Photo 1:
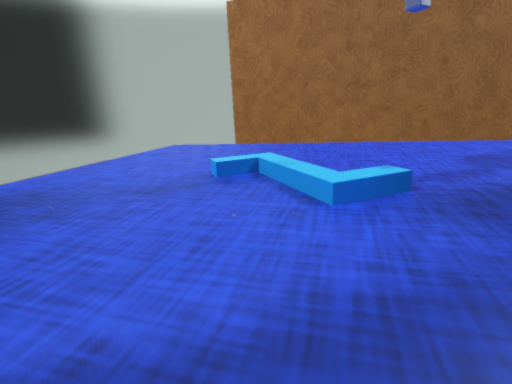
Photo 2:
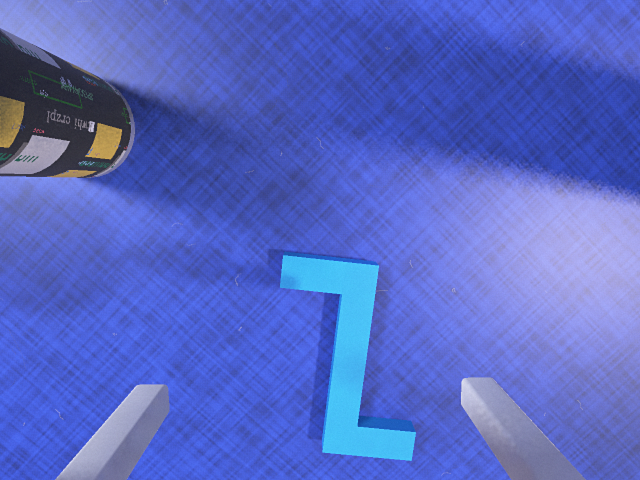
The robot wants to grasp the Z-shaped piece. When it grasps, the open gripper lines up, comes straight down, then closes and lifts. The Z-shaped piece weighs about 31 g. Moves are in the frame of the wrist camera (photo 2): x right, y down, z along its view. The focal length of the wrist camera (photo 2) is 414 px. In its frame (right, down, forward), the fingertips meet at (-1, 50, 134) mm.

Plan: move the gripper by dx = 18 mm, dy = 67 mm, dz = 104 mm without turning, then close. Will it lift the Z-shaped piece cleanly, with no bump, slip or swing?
Yes.
